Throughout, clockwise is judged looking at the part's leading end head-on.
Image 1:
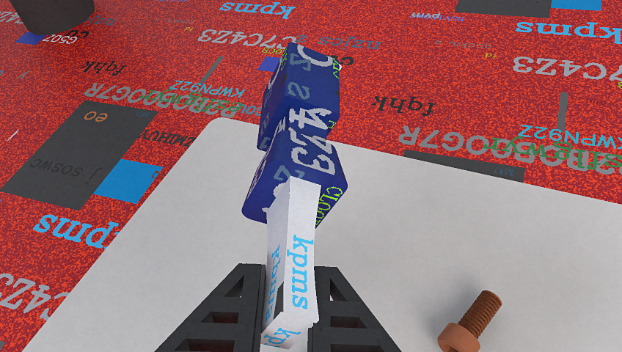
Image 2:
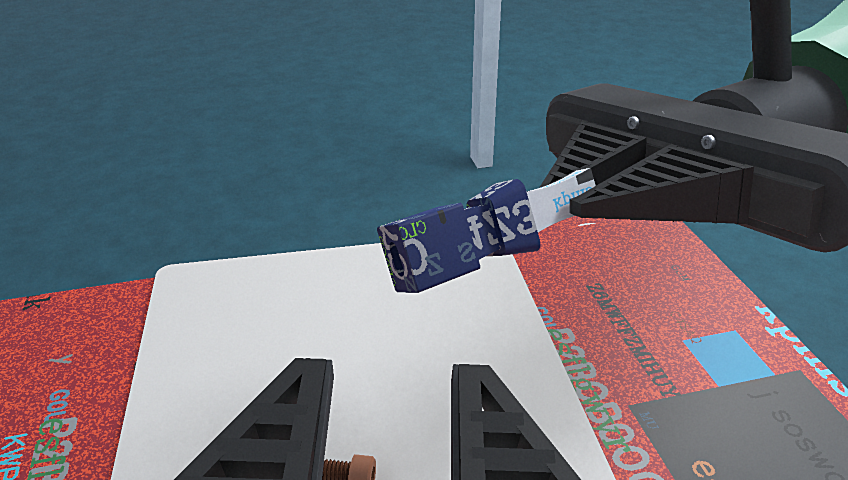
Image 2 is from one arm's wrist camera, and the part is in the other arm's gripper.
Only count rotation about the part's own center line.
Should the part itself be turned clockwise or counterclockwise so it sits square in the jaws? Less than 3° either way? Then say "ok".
clockwise
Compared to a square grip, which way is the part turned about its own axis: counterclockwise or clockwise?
counterclockwise
